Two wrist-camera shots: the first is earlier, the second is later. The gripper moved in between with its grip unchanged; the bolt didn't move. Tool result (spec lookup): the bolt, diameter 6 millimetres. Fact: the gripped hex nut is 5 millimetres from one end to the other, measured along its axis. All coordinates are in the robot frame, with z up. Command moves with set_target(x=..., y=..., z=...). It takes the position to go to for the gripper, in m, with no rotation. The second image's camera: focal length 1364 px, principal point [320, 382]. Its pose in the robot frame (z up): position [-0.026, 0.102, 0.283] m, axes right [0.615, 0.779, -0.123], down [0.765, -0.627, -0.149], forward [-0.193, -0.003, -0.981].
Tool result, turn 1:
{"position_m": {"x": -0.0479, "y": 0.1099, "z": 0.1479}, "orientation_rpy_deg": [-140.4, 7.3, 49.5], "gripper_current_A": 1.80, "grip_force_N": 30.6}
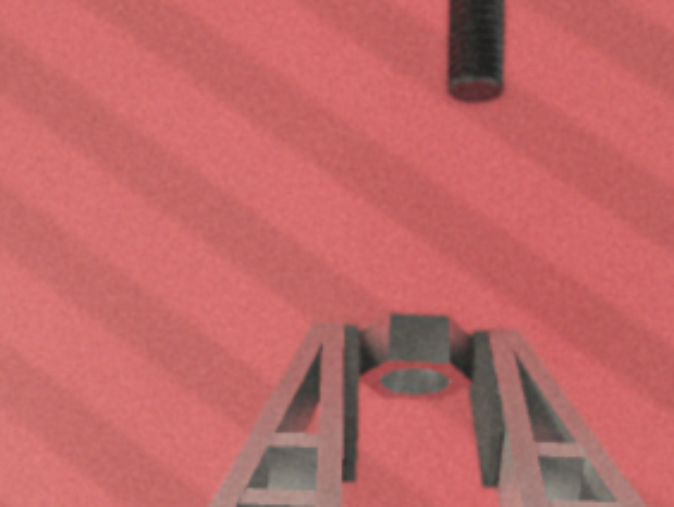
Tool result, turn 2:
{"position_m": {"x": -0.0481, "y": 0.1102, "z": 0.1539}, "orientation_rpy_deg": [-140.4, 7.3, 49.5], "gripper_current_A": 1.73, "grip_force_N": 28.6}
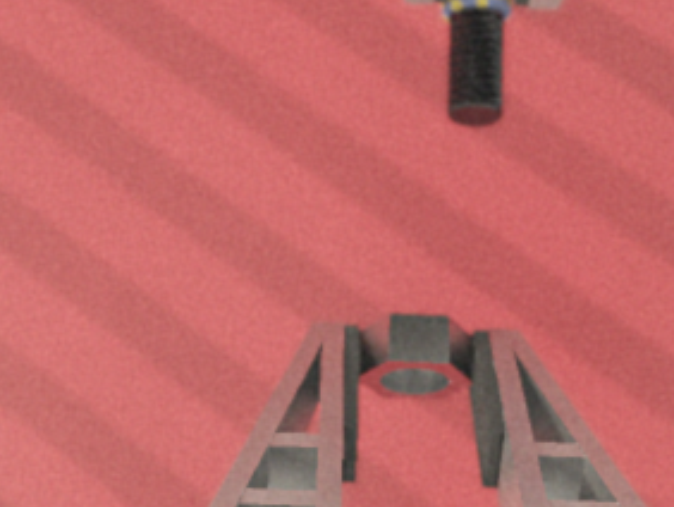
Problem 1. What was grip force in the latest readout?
28.6 N

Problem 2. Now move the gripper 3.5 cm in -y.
set_target(x=-0.0481, y=0.0752, z=0.1539)

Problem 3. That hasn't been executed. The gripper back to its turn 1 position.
set_target(x=-0.0479, y=0.1099, z=0.1479)
